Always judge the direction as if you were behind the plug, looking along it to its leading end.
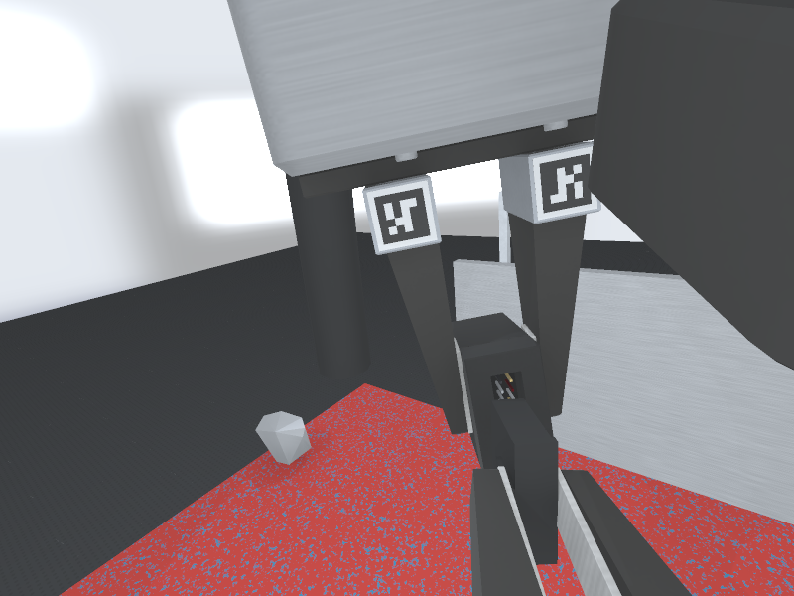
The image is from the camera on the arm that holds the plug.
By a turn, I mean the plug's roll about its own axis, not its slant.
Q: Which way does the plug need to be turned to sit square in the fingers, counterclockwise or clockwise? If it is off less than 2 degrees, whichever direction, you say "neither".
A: clockwise

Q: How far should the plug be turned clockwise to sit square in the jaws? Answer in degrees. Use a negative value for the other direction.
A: 4
